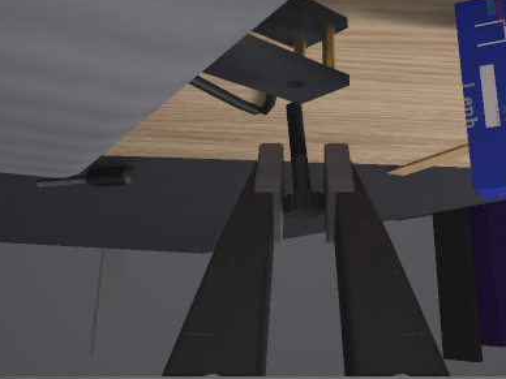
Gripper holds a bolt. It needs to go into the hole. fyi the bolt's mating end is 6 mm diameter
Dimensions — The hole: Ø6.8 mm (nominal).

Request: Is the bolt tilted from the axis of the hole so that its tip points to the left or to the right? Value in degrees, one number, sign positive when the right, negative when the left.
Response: -5.5
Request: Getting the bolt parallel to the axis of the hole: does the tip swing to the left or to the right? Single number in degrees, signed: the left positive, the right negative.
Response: -5.5
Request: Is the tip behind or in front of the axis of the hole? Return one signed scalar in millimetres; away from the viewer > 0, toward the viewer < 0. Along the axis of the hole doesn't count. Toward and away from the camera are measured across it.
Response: -2.7
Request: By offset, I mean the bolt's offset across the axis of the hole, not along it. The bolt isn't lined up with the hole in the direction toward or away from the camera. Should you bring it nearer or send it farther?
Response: Farther
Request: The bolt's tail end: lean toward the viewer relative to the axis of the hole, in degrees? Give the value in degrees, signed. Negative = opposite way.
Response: 5.5
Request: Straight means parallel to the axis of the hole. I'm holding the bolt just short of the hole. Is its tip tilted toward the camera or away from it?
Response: Away from the camera.
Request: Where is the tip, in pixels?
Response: (293, 105)
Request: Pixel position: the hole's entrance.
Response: (294, 84)
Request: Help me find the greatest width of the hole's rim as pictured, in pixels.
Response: 18 px
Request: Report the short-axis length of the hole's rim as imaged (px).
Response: 7 px
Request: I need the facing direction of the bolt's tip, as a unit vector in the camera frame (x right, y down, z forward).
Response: [-0.10, -0.91, 0.39]
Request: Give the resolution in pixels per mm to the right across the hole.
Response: 2.7
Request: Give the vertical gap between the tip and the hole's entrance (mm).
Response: 9.5 mm
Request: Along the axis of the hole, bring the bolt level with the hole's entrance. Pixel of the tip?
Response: (293, 81)
